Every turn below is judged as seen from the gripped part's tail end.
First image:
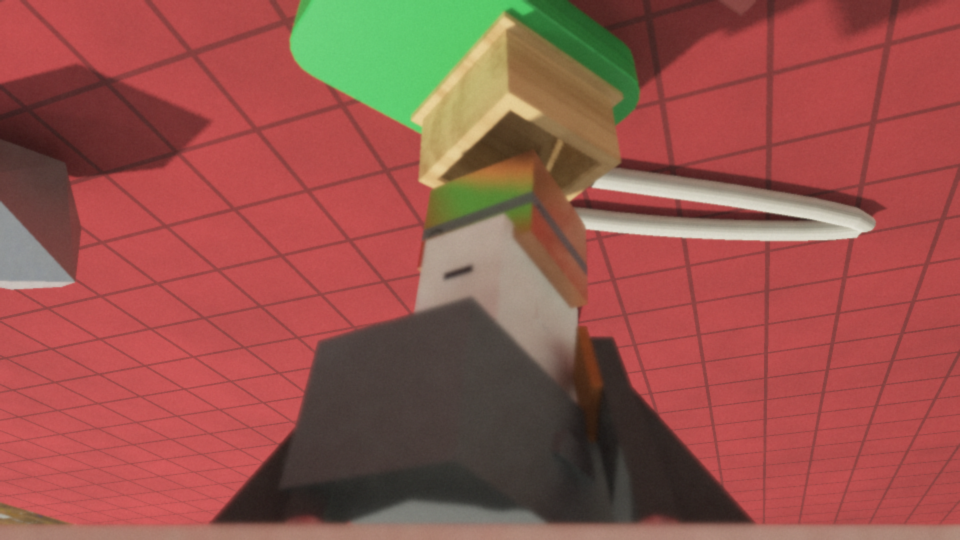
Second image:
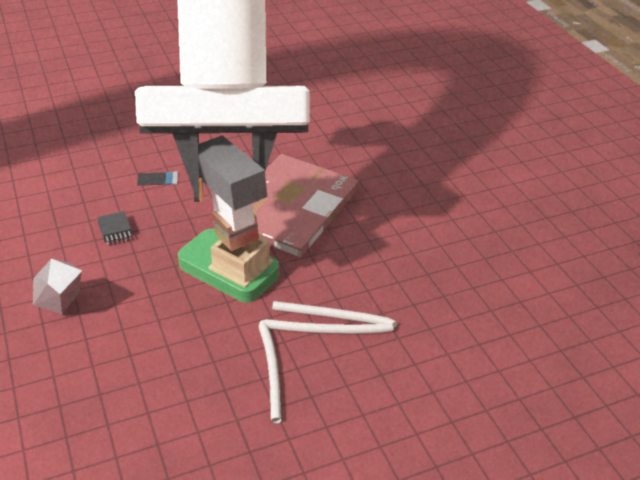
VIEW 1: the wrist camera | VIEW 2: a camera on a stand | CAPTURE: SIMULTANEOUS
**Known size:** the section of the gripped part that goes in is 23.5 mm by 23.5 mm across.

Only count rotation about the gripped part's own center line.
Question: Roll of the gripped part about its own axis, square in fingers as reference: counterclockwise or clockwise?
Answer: counterclockwise

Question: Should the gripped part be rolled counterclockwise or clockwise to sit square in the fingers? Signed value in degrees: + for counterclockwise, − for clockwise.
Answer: -31

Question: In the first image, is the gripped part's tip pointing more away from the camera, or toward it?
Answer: away
